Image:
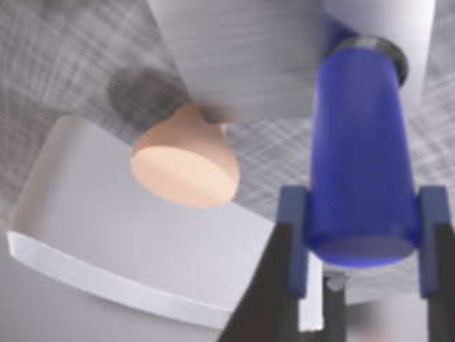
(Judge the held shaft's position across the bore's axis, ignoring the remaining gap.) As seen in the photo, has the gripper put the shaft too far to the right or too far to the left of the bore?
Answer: It has put it too far to the left.
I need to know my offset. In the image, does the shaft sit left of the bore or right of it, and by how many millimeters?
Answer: Left of it, 3 mm
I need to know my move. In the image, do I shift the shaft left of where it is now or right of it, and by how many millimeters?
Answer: Right of it, 3 mm
